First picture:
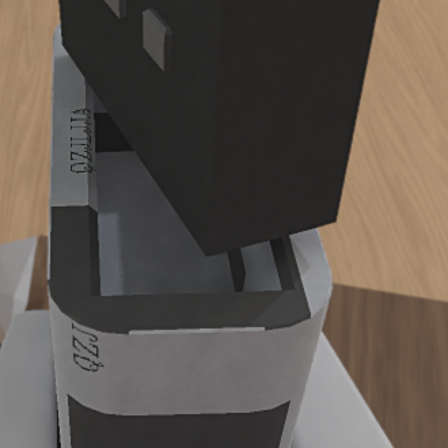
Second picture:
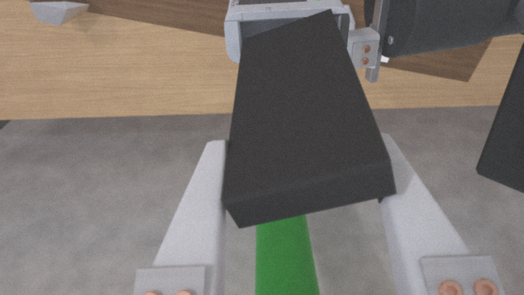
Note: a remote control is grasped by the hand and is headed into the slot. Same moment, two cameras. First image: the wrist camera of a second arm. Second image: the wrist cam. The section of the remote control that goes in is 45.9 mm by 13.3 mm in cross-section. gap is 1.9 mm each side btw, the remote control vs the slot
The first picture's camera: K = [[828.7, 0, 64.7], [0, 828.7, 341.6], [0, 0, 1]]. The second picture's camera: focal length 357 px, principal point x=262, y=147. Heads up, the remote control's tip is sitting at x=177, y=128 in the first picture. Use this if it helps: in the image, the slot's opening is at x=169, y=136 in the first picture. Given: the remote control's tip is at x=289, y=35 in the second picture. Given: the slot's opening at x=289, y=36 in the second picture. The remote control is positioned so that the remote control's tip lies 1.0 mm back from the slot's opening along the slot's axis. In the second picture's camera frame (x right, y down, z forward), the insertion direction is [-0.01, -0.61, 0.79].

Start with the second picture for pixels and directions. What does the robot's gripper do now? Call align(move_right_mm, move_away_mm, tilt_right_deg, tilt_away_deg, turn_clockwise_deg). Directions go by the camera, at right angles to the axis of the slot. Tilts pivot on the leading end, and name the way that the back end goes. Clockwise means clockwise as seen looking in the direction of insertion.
align(-0.2, 0.8, 2, -2, 17)
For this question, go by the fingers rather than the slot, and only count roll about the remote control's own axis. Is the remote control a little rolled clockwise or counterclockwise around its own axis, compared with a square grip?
Counterclockwise
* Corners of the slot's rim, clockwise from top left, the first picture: x=90, y=33, x=218, y=28, x=283, y=283, x=100, y=288
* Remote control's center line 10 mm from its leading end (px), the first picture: x=179, y=44
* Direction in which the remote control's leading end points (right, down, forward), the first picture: [0.08, 0.69, 0.72]
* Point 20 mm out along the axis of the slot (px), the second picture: x=292, y=52
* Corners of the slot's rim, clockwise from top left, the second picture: x=239, y=22, x=339, y=17, x=336, y=50, x=242, y=54
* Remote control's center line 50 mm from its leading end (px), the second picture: x=294, y=85
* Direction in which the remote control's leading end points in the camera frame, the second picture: [0.01, -0.64, 0.77]
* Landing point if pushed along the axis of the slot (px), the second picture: x=289, y=35
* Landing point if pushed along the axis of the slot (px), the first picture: x=177, y=136
